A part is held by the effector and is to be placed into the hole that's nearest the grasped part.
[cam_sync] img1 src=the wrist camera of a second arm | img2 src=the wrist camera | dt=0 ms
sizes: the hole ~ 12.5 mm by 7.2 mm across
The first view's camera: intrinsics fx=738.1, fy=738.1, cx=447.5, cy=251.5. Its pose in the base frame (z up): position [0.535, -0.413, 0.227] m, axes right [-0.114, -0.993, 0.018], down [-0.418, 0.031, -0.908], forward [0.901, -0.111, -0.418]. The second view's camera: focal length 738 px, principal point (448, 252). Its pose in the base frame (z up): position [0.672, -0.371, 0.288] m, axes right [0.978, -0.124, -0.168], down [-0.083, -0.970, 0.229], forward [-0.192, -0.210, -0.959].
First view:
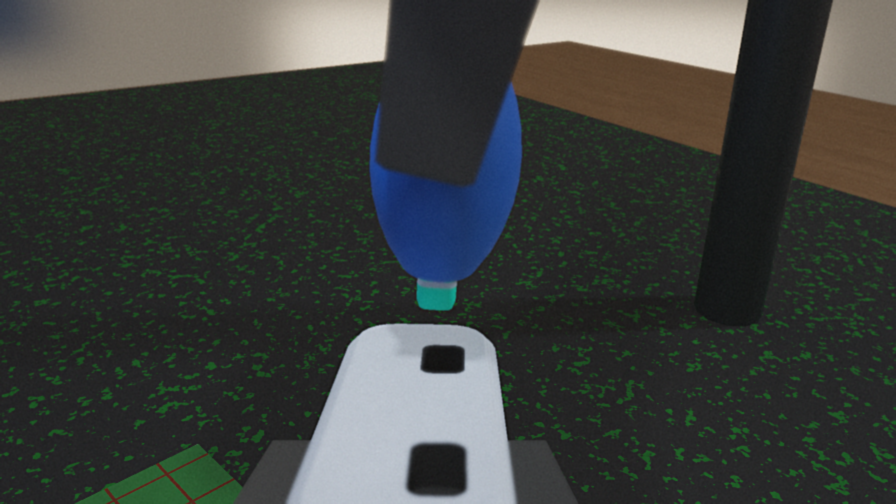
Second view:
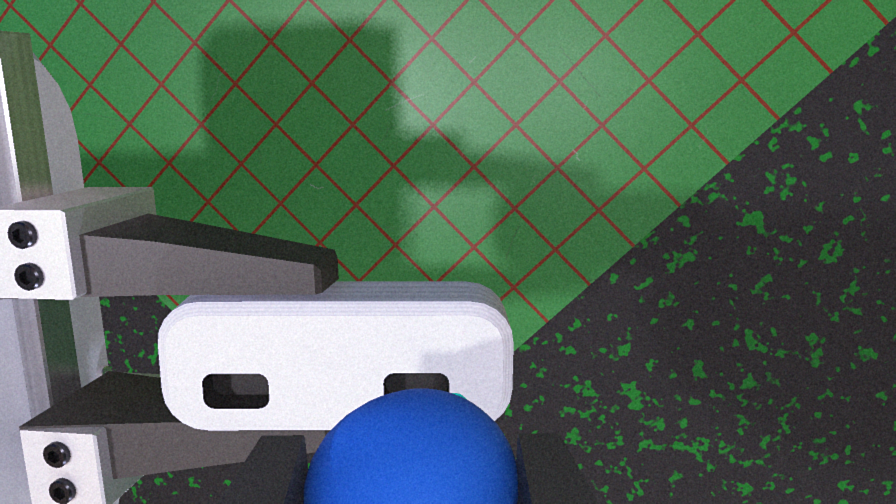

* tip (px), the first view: (436, 295)
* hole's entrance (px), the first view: (443, 358)
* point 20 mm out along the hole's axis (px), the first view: (444, 239)
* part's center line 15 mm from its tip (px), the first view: (442, 210)
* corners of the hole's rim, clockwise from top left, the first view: (422, 344), (464, 345), (465, 374), (419, 373)
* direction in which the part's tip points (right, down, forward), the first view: [-0.07, 0.92, 0.39]
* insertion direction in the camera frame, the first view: [-0.02, 0.97, 0.24]
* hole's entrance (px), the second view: (416, 390)
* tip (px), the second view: (437, 405)
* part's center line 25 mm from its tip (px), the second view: (411, 488)
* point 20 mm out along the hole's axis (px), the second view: (413, 441)
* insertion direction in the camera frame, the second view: [-0.02, -0.23, 0.97]
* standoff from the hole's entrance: 9.5 mm
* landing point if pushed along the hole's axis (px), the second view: (437, 384)
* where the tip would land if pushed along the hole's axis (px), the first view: (435, 349)
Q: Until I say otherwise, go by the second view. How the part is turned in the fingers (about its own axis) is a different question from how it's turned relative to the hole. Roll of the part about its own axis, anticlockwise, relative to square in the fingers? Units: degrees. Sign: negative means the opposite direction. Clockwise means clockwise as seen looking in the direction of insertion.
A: 0
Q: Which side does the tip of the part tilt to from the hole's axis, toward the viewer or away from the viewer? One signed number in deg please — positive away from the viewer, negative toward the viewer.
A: -3
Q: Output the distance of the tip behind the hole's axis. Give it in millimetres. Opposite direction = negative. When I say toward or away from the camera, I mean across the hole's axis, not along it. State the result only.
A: -1.4
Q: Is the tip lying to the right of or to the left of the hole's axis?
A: right
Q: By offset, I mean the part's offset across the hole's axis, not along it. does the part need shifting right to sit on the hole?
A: no
